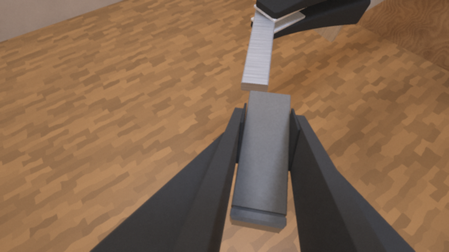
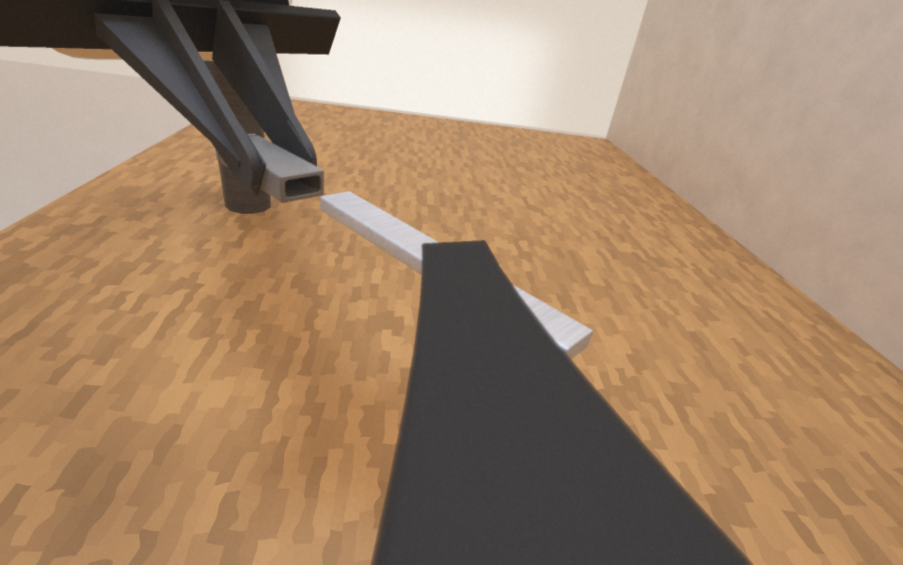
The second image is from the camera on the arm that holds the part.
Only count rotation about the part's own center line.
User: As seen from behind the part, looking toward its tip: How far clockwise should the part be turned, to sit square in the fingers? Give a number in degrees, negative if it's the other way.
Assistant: -10

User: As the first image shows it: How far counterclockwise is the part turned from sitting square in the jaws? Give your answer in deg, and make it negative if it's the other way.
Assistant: 10

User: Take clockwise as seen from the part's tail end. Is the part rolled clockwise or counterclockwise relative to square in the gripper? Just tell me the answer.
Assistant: Clockwise

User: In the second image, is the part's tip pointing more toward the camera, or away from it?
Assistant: Away

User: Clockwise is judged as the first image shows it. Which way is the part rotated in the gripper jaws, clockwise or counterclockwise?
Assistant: Counterclockwise
